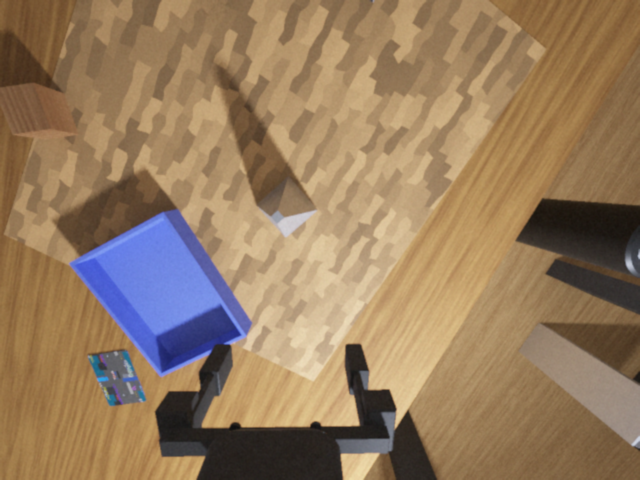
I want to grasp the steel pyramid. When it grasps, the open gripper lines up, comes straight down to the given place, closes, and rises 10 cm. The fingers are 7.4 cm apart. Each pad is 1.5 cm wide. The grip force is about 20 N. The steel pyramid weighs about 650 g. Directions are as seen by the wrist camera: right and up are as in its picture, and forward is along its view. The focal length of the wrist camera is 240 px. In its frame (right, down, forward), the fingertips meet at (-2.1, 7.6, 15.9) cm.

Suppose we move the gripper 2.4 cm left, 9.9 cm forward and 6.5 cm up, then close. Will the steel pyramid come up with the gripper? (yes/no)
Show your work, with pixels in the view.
Open fingertips: (243, 250) and (312, 250)
Their height above the table: 3.6 cm
Way in: clear.
Between the pads: nothing. They close 1.3 cm to the side of it.
Answer: no

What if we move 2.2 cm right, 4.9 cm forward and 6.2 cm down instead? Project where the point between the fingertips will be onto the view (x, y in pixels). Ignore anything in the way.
(321, 399)

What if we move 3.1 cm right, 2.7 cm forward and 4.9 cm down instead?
(334, 401)
